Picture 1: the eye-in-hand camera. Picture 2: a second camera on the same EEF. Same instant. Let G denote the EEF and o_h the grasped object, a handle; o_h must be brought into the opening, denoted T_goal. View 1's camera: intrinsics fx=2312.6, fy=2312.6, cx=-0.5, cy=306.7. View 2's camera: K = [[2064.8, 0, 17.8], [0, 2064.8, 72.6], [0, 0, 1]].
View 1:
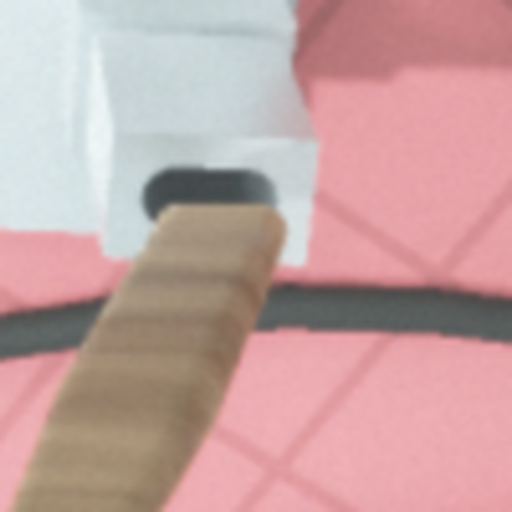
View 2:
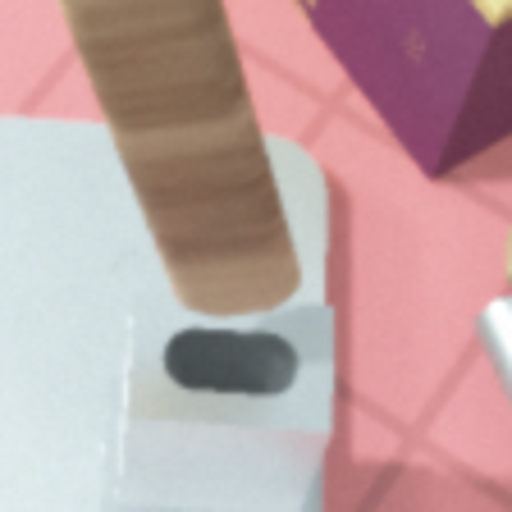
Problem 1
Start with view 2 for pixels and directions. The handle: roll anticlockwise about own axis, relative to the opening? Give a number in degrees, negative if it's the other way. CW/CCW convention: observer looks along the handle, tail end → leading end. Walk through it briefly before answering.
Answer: Across its leading end, its midline runs from (206, 304) to (281, 295)
Matched to the opening, that would run from (206, 301) to (281, 299)
So it's rolled about 6° anticlockwise
Answer: 6
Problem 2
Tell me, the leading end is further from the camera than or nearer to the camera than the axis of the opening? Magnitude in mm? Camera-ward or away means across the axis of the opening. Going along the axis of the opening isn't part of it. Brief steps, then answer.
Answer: View 2: leading end at (243, 300), opening at (231, 361)
View 1: leading end at (226, 221), opening at (210, 199)
Let g be the gap along the axis, d the offset away from view 2's camera, and s the offset to the right in view 2
s ≈ -0.2 mm
In view 2 it looks 6.6 mm out along the axis: 0.33 g + 0.94 d = 6.6
In view 1 it looks 2.7 mm out along the axis: 0.38 g - 0.8 d + 0.45 s = 2.7
Solving: g = 12.7 mm, d = 2.6 mm
Answer: Further, 2.6 mm
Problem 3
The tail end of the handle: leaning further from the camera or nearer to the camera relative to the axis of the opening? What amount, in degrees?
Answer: Further, 4°
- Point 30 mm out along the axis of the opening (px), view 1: (240, 313)
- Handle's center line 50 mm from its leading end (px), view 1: (151, 375)
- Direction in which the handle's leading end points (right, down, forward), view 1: [0.22, -0.29, 0.93]
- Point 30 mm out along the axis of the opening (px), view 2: (254, 262)
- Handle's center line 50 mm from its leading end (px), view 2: (154, 38)
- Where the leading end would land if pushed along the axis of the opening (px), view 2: (234, 339)
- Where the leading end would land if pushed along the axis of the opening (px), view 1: (214, 177)
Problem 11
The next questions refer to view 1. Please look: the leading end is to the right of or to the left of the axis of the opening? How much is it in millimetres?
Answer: Right, 1.1 mm
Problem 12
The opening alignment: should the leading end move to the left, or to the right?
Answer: Left
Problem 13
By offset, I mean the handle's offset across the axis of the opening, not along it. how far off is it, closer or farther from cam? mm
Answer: closer, 2.4 mm
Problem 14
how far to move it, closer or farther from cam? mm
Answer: farther, 2.4 mm
